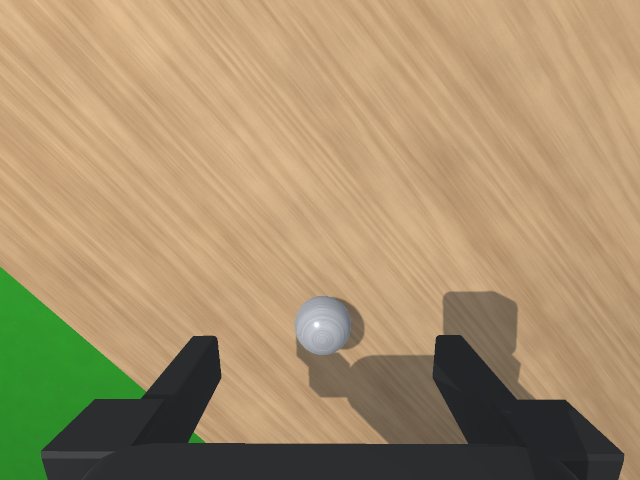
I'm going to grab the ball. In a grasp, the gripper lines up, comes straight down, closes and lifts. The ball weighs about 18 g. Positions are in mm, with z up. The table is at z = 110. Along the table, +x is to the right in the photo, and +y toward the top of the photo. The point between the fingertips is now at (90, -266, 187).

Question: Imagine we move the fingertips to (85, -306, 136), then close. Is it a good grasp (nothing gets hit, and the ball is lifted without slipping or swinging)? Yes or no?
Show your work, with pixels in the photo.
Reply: Open fingertips: (246, 361) and (391, 360)
Their height above the table: 26 mm
Way in: clear.
The fingers overlap it by 9 mm from their tips.
They meet a corner or a slope.
That's too steep for friction to hold.
Answer: No

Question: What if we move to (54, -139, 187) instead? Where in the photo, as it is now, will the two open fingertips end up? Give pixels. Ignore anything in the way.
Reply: (98, 55) and (365, 49)

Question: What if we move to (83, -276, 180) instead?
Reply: (215, 364) and (411, 364)
